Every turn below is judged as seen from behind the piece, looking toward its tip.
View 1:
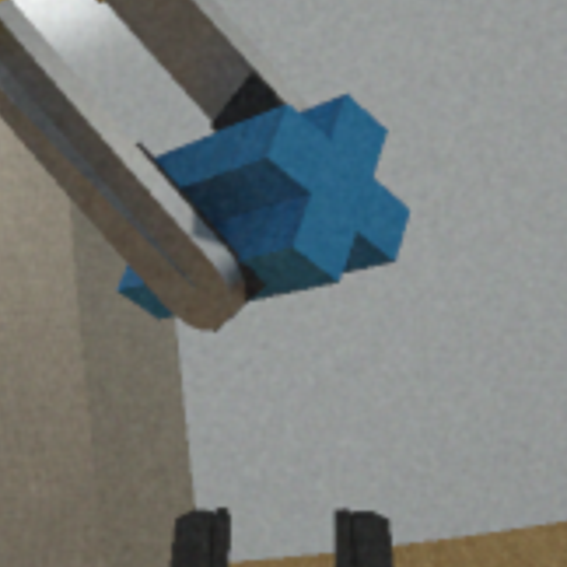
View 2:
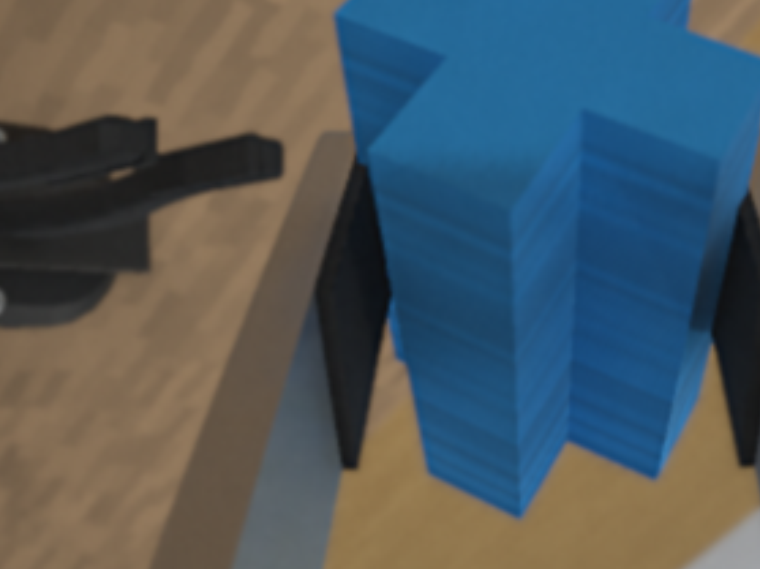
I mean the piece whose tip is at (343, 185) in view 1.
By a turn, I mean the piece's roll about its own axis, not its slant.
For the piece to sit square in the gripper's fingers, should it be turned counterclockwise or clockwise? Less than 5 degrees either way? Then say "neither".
counterclockwise
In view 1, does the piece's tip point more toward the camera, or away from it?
toward
